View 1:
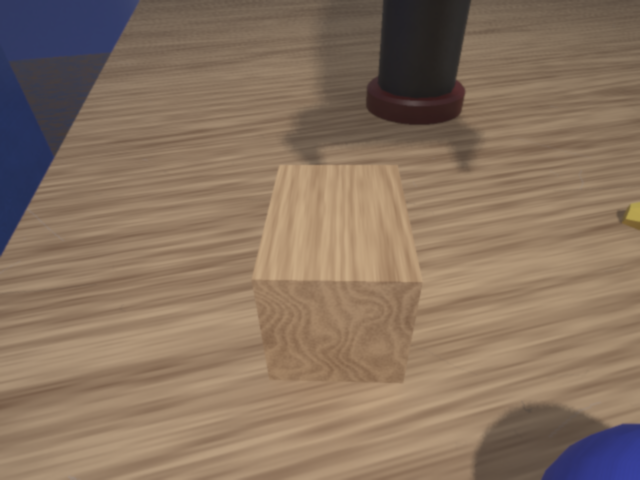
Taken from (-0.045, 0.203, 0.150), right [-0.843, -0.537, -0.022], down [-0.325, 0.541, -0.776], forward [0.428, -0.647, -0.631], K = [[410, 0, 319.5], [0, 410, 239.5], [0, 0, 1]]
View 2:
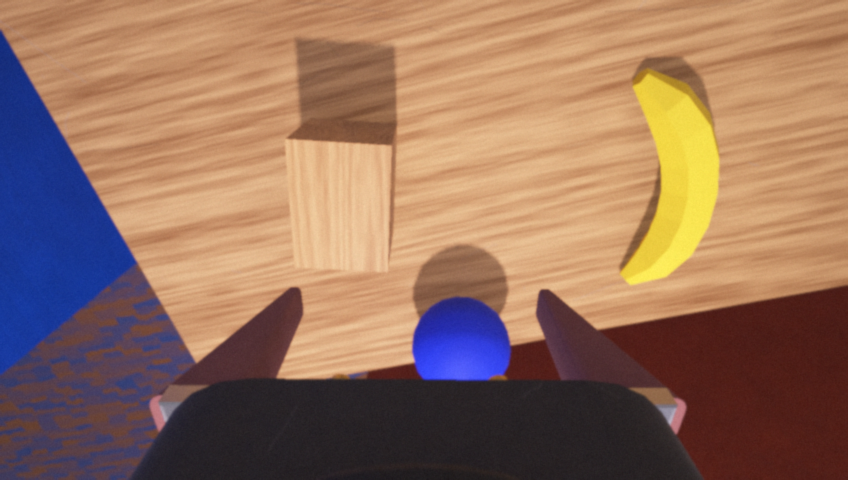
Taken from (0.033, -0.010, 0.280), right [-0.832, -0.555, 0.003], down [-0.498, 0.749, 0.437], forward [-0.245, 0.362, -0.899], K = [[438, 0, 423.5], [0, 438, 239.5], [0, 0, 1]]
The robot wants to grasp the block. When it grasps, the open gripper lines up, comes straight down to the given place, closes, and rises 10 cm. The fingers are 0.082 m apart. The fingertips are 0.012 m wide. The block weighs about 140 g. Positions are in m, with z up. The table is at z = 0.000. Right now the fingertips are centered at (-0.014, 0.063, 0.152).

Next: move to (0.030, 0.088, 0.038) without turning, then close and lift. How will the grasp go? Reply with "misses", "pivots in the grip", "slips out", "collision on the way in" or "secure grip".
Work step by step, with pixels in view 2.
Open fingertips: (263, 185) and (404, 187)
Their height above the table: 0.038 m
Way in: clear.
The fingers overlap it by 0.020 m from their tips.
Width at the pads: 0.054 m
Once gripped, the pads press on it head-on.
Weight: about 140 g
Center of mass: (347, 192), 0.007 m horizontally from the middle of where it's gripped
The pads can hold that.
Answer: secure grip

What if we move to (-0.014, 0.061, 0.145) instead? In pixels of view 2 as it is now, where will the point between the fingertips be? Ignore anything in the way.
(422, 287)

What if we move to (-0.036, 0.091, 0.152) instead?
(427, 378)
